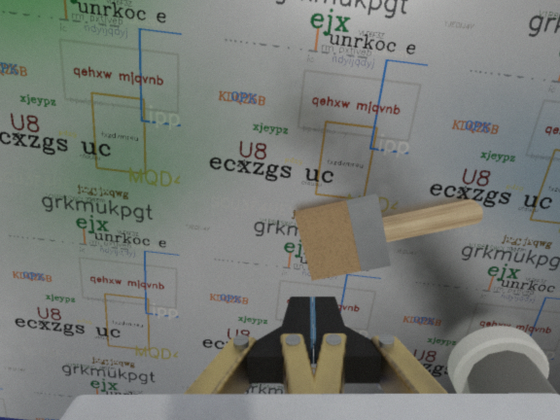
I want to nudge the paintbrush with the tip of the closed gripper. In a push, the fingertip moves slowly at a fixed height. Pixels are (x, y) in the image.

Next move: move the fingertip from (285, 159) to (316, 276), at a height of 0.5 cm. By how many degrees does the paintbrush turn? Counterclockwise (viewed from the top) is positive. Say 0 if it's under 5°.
44
